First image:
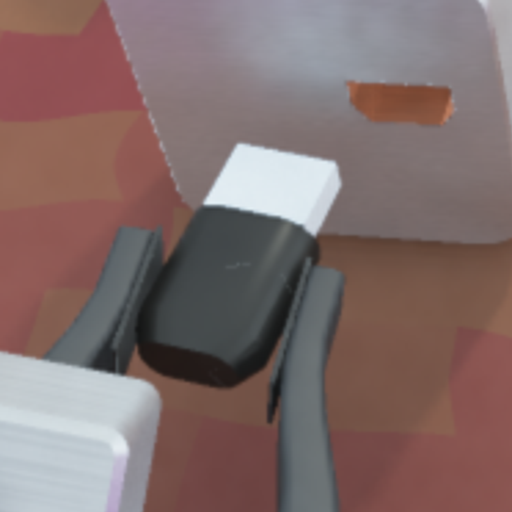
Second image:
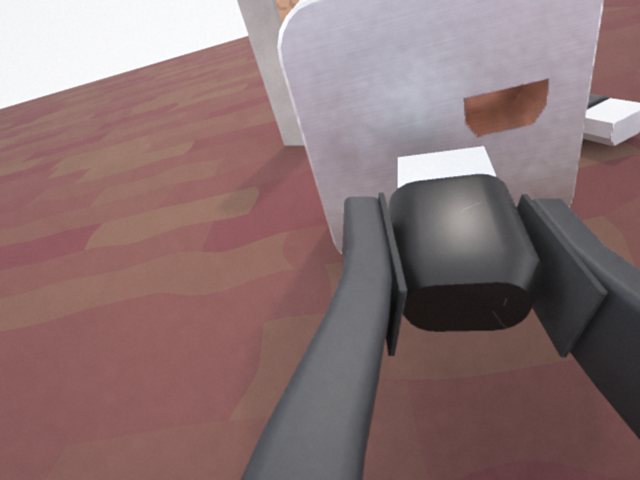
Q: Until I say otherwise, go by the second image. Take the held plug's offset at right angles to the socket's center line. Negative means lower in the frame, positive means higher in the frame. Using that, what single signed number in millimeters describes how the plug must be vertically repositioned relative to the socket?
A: +12.5 mm
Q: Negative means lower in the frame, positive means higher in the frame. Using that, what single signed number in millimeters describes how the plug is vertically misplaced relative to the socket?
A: -12.5 mm
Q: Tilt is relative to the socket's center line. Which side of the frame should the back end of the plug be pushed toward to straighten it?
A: Right
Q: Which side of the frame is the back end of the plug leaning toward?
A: Left
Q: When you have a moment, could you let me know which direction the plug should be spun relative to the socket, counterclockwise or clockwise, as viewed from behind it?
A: Counterclockwise
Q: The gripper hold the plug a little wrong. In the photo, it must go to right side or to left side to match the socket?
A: Right side
